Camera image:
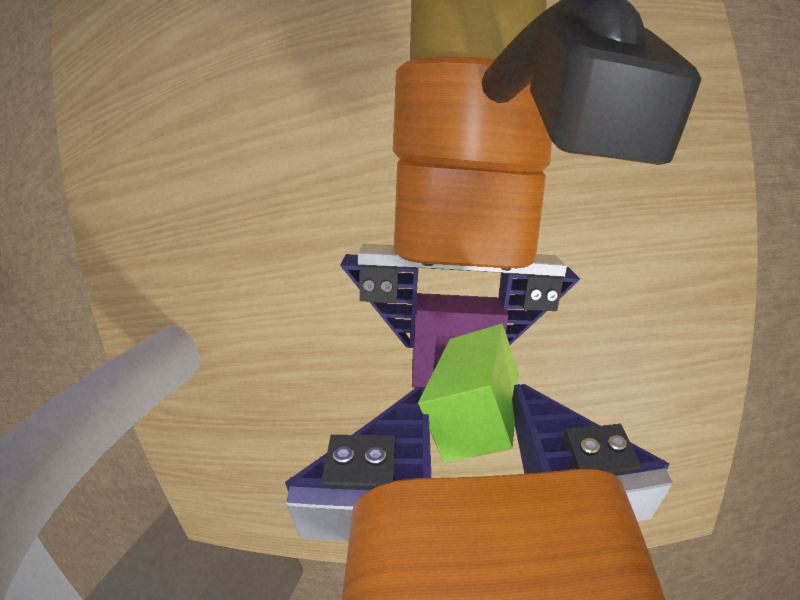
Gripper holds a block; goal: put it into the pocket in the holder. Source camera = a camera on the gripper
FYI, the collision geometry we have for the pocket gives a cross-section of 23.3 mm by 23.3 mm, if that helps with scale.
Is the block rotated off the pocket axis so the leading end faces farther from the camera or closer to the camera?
farther

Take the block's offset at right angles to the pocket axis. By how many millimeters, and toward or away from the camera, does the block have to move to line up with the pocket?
12.1 mm away from the camera.

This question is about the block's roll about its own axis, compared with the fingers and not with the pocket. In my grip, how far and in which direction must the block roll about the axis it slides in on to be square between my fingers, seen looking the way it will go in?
21° clockwise

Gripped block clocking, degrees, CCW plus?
+21°

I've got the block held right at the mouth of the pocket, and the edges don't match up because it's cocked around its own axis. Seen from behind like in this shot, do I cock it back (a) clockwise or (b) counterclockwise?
a

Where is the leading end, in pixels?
(484,355)

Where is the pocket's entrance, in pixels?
(459,360)

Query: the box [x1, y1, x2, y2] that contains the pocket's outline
[432, 335, 487, 383]

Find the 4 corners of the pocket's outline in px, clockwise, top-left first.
(436,335), (487,337), (481,383), (432,381)

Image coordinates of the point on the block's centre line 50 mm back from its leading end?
(466,422)

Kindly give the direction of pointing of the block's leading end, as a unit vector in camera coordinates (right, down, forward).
[0.28, -0.27, 0.92]

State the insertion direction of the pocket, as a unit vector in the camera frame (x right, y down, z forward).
[0.03, -0.30, 0.95]

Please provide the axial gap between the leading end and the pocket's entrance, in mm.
27.6 mm

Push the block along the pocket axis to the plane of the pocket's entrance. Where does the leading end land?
(475,330)
